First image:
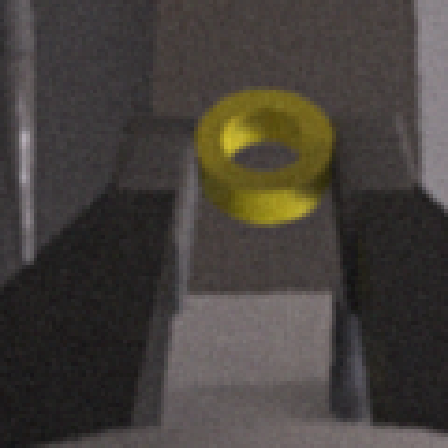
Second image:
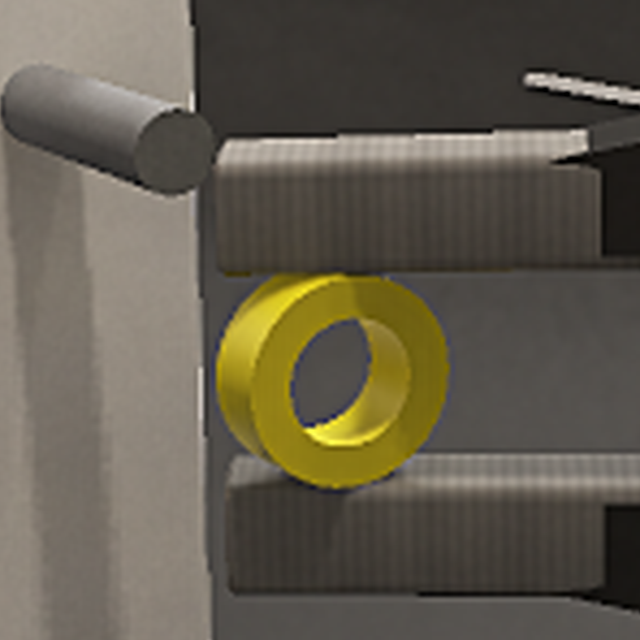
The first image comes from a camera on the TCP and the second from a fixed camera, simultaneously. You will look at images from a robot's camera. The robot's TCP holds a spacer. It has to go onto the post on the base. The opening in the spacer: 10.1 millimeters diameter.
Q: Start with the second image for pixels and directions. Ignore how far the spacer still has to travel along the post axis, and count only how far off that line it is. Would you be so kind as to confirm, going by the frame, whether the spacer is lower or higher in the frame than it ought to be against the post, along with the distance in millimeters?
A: Lower, 12 mm
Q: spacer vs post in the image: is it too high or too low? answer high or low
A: low
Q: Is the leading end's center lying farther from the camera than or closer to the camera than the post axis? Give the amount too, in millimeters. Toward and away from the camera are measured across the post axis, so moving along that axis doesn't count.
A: farther, 5 mm
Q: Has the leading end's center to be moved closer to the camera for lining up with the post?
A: yes
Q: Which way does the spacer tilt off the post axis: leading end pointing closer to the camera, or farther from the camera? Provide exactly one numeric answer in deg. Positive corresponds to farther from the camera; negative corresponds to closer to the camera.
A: 0.5
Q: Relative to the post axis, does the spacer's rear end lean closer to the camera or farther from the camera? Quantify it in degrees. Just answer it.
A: closer, 0.5 degrees
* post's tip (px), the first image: x=360, y=291
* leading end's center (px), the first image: x=264, y=171
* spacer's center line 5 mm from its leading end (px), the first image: x=264, y=144
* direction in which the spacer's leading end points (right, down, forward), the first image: [0.00, 0.74, 0.67]
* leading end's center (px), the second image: x=312, y=365
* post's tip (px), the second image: x=175, y=152
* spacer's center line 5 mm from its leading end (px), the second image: x=344, y=379
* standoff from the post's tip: 24 mm
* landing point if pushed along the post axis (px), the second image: x=170, y=302
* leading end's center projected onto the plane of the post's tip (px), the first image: x=264, y=286
